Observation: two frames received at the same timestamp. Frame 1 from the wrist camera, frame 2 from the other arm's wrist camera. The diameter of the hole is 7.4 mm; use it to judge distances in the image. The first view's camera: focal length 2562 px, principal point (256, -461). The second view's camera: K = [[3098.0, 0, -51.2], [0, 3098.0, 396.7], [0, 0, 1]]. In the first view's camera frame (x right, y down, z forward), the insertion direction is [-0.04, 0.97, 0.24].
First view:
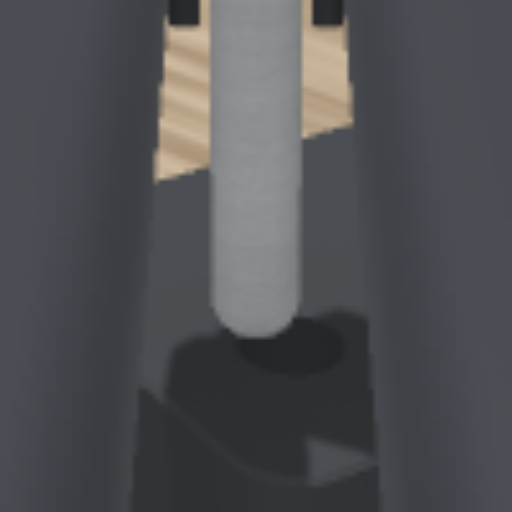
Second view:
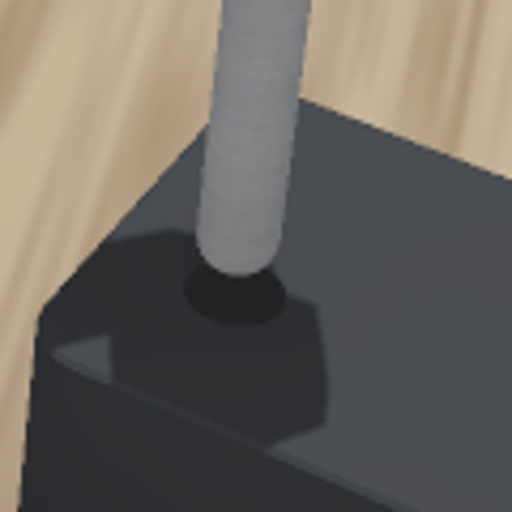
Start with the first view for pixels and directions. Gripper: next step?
Tilt the held item's top 2 degrees right, pivoting on its tip. Shift the held item 2.5 mm right and 1.1 mm to the near side. Then push it straight in.

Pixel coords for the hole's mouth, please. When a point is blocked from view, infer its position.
(291, 344)

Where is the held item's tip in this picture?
(255, 331)

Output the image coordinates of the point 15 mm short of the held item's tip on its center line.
(255, 130)

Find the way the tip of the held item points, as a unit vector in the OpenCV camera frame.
[0.00, 0.97, 0.25]

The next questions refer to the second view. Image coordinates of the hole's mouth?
(235, 292)

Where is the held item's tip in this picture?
(234, 266)

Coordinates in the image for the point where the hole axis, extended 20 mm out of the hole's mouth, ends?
(270, 67)

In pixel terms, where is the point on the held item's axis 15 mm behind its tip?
(255, 95)

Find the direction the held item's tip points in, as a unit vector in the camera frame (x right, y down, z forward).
[-0.04, 0.76, 0.65]

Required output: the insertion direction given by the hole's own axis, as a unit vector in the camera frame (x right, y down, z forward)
[-0.06, 0.73, 0.68]

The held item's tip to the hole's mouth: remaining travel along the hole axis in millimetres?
0.2 mm

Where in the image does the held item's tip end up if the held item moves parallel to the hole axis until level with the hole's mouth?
(234, 268)

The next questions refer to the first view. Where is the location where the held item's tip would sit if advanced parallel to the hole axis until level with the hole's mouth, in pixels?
(255, 333)
